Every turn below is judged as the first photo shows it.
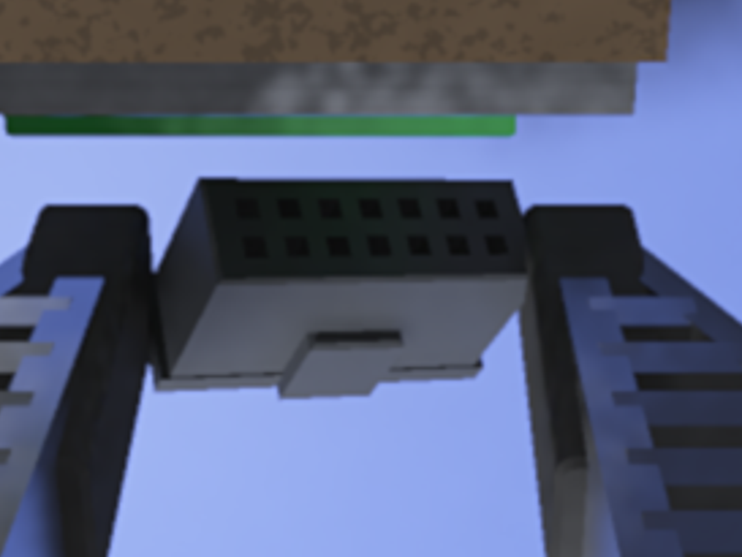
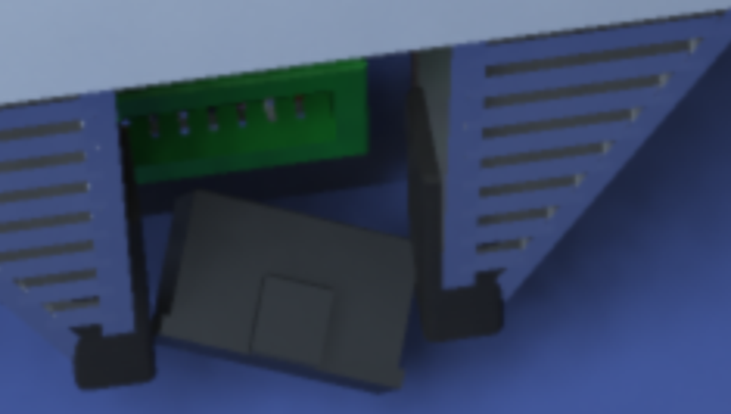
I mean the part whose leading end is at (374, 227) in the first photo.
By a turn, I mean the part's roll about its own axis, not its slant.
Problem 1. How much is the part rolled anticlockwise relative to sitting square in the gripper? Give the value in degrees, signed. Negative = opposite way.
12.7
